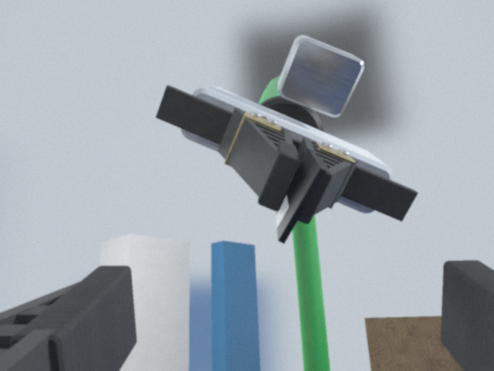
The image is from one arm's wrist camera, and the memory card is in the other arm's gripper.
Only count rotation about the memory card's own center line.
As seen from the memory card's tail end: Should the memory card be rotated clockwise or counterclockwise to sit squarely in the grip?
clockwise

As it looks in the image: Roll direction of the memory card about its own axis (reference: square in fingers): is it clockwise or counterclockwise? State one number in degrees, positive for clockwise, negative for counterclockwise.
4.4

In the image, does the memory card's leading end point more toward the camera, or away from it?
toward
